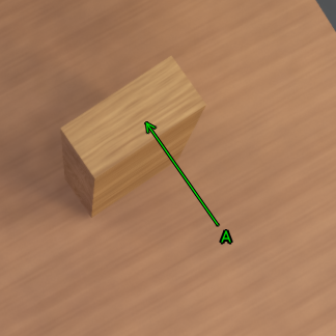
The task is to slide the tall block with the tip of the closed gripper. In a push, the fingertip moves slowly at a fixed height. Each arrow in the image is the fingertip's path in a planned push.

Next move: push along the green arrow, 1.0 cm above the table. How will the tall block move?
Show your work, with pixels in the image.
The push goes from (217, 224) to (146, 123).
In the image, it goes mostly up.
The center of mass is at (126, 146). Projected to the push's height, it's at (122, 166).
The push's line passes right of the center of mass.
Pushing up, right of the center of mass, turns it counterclockwise.
Answer: It slides, and turns counterclockwise by about 50° (seen from above).
